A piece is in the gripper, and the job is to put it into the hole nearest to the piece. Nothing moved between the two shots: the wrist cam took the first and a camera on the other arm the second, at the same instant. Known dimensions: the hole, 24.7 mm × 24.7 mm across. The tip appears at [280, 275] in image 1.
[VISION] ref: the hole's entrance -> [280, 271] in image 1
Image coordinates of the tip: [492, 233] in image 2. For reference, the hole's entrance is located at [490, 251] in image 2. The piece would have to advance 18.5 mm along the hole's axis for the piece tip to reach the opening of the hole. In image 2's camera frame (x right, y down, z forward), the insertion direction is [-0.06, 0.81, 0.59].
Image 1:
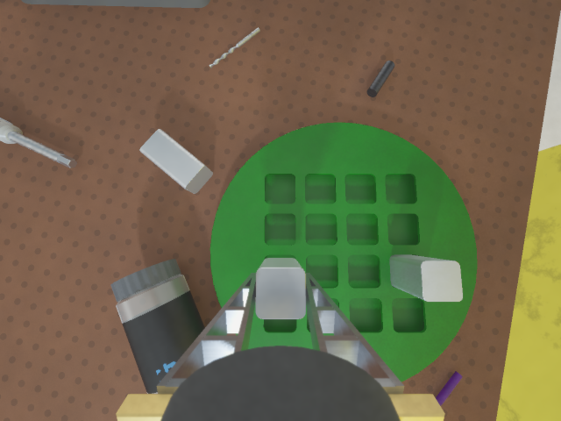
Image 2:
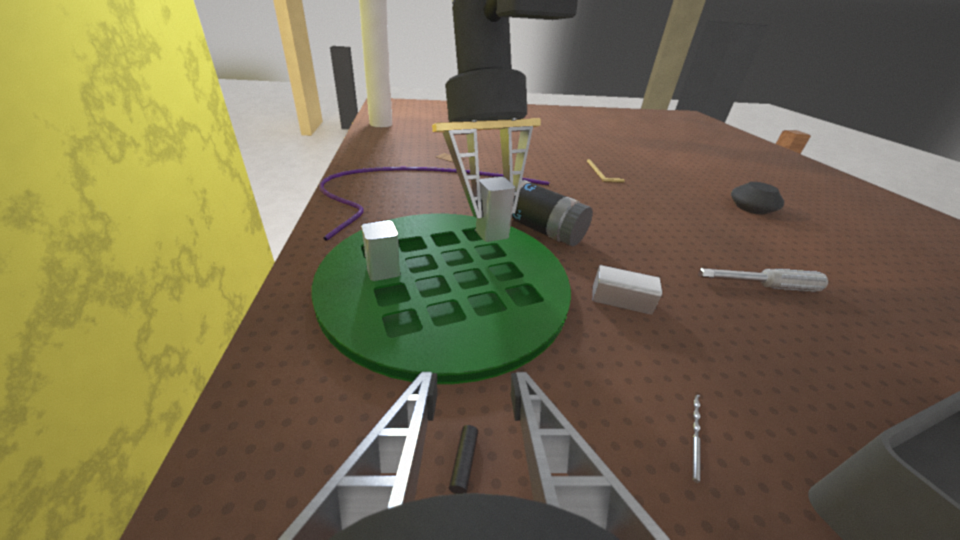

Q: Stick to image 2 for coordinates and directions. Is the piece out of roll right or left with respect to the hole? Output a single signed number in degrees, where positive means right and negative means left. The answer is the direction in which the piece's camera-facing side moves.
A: 0

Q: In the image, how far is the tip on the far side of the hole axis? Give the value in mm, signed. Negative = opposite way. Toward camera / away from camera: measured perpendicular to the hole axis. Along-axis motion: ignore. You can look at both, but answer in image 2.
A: 0

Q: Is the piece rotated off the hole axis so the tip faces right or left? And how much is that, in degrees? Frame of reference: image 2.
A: 0°

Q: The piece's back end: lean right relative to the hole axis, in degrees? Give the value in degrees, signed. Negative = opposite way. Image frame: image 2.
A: 0
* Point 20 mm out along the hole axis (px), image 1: [280, 275]
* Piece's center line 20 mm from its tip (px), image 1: [280, 281]
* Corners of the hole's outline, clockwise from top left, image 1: [264, 254], [296, 254], [296, 287], [263, 287]
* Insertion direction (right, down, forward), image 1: [0.00, 0.12, 0.99]
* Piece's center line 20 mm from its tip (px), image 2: [494, 213]
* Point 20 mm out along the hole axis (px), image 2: [492, 232]
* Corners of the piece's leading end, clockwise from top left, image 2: [474, 229], [498, 225], [510, 238], [485, 242]
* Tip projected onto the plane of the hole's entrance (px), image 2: [490, 251]
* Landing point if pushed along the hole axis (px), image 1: [280, 271]
